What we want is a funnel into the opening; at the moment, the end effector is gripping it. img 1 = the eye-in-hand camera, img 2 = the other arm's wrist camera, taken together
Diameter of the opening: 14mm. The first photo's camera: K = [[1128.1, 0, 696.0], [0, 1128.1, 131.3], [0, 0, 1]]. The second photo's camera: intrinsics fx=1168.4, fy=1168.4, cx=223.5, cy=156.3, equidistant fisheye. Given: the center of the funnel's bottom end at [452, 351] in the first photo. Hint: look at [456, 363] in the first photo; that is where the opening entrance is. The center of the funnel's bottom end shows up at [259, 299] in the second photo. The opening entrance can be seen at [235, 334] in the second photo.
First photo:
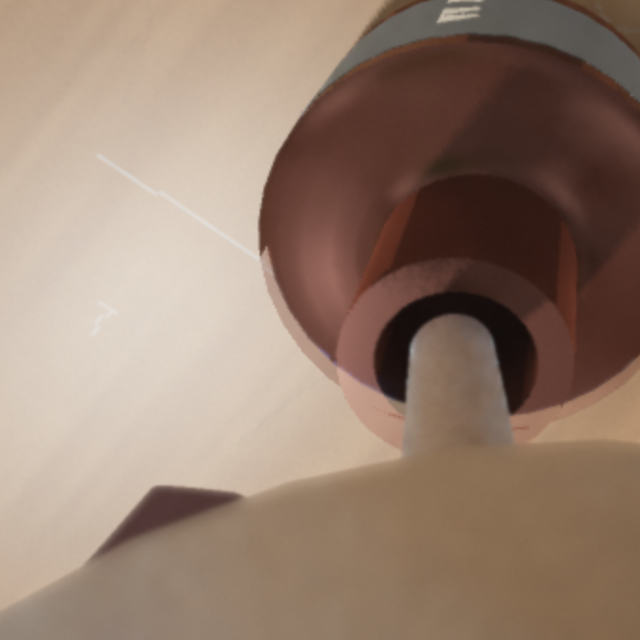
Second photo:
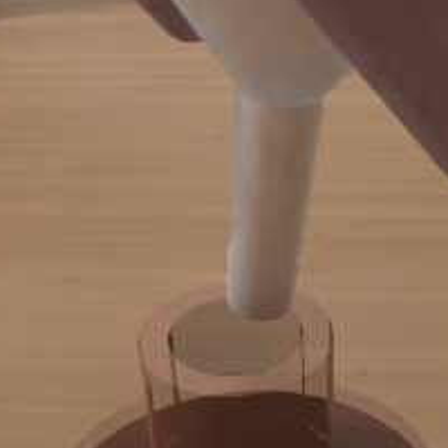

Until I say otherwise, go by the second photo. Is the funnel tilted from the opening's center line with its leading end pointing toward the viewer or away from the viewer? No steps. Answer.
away
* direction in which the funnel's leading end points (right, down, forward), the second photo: [-0.06, 0.84, 0.54]
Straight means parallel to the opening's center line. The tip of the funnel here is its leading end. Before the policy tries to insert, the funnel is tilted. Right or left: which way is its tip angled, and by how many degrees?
Left, 7.0 degrees
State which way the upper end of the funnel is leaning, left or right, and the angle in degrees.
Right, 7.0 degrees
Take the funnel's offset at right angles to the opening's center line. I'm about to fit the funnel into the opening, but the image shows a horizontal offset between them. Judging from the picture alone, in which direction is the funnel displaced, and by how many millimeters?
Right, 3 mm.
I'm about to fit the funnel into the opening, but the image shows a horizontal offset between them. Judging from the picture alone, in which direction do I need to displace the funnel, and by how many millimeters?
Left, 3 mm.
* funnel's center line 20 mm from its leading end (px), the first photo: [461, 492]
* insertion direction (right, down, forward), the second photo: [0.06, 0.89, 0.46]
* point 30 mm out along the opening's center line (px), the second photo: [216, 64]
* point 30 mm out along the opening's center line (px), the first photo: [401, 625]
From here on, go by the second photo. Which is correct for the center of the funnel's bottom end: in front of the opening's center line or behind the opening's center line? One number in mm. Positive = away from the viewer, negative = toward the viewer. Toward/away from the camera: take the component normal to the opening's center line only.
1
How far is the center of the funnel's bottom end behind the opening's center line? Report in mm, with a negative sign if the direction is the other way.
1
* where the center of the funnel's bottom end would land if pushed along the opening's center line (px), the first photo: [456, 332]
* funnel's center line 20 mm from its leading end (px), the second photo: [276, 132]
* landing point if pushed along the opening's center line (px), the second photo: [261, 324]
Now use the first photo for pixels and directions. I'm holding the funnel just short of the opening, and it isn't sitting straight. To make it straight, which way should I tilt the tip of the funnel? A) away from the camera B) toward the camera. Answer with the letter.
B
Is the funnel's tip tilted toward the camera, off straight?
No.
